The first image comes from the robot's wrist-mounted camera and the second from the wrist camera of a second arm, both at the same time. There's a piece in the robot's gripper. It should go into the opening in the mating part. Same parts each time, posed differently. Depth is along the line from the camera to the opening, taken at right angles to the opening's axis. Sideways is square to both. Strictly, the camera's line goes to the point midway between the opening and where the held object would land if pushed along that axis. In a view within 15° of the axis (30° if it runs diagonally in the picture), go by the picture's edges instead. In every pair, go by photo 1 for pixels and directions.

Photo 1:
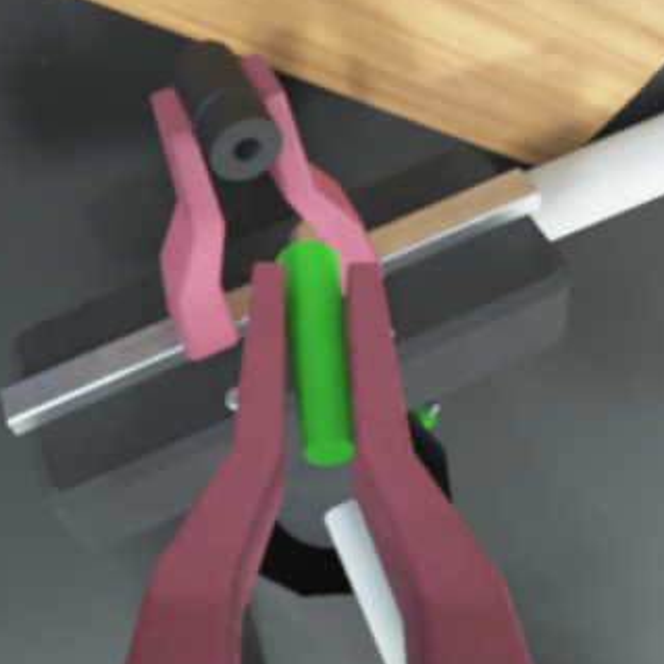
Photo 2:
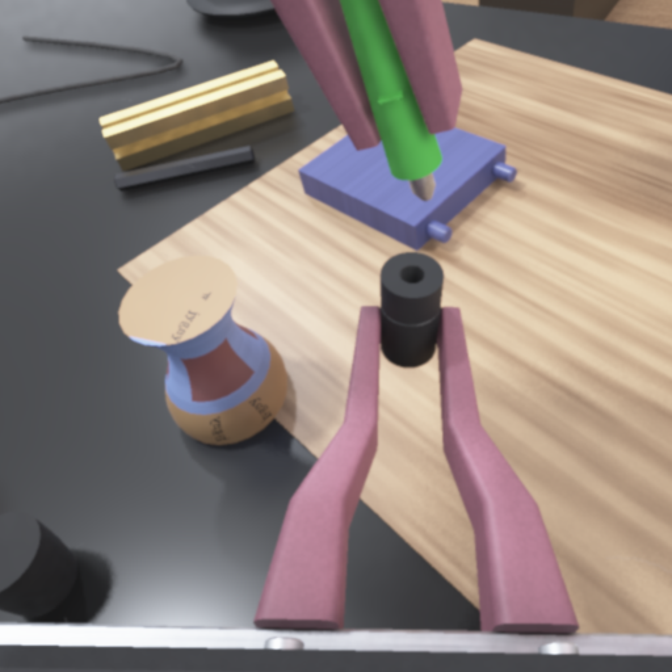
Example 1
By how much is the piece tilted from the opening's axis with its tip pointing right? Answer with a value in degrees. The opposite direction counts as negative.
16.5
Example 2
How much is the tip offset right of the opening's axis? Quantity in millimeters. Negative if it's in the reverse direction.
1.8

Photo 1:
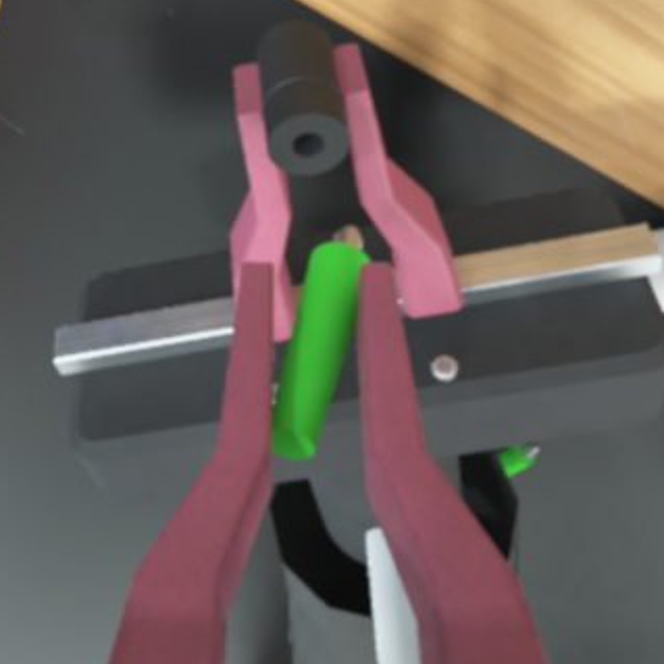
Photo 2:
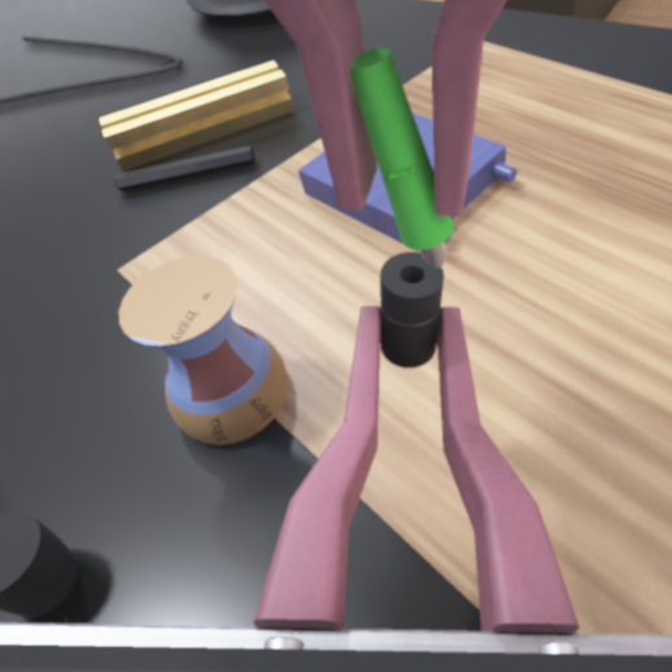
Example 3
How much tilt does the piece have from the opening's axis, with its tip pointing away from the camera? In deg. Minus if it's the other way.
6.0
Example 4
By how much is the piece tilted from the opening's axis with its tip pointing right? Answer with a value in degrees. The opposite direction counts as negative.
18.4
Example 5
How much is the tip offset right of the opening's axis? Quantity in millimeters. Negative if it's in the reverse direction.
4.3
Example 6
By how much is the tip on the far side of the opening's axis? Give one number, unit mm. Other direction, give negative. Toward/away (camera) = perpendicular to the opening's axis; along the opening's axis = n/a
8.2

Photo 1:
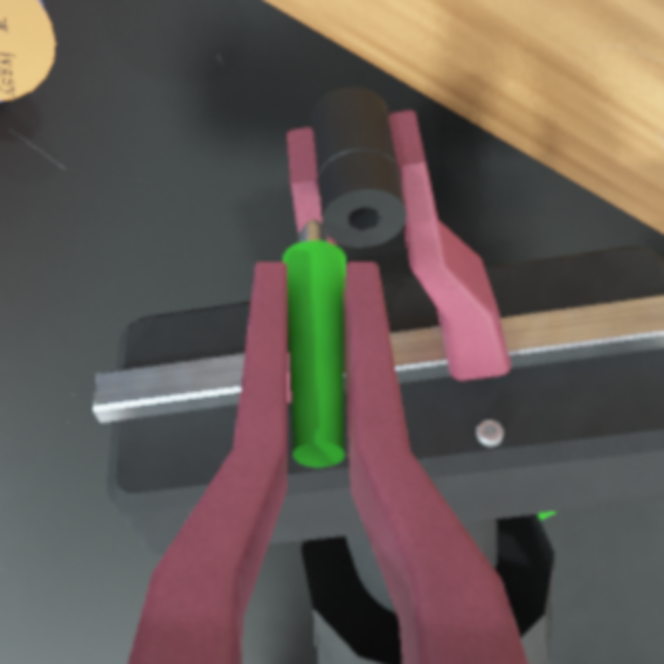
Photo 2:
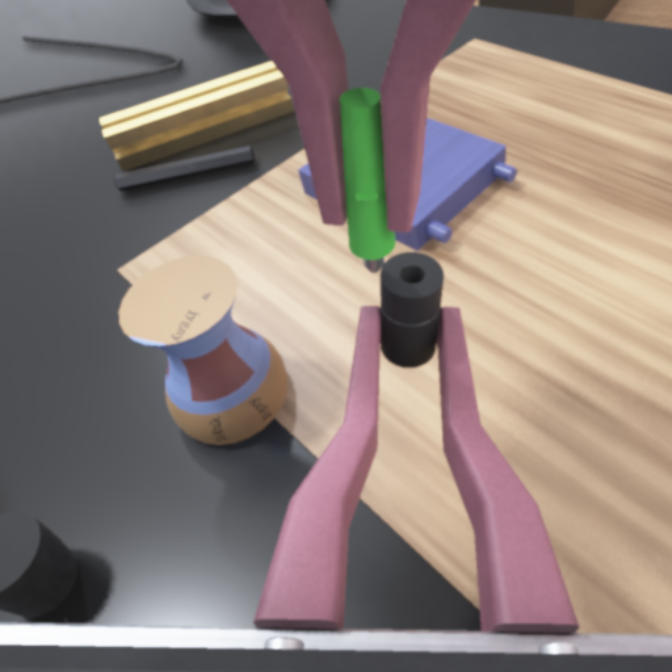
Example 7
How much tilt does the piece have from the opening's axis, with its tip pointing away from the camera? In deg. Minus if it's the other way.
-0.3
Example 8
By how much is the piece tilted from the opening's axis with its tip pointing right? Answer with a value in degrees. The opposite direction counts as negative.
2.8
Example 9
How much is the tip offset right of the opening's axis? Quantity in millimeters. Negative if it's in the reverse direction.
-7.7
